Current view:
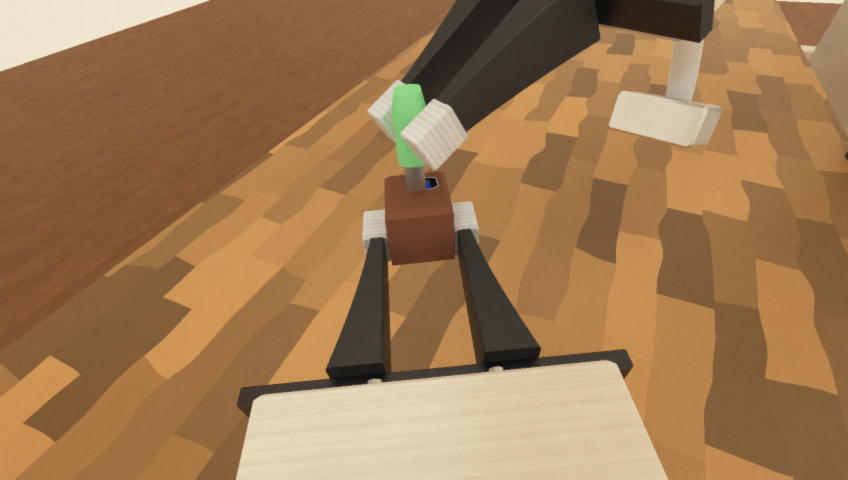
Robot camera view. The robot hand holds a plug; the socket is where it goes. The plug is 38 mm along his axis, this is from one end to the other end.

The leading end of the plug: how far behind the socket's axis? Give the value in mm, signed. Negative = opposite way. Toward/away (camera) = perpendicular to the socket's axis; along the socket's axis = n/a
-3.3
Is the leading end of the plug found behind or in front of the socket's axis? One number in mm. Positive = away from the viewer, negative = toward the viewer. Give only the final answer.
-3.3
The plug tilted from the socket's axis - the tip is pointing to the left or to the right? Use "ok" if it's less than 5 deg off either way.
ok
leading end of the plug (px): (415, 186)
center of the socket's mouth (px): (427, 183)
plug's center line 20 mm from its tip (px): (411, 139)
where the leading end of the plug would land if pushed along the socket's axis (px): (416, 188)
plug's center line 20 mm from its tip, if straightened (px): (411, 139)
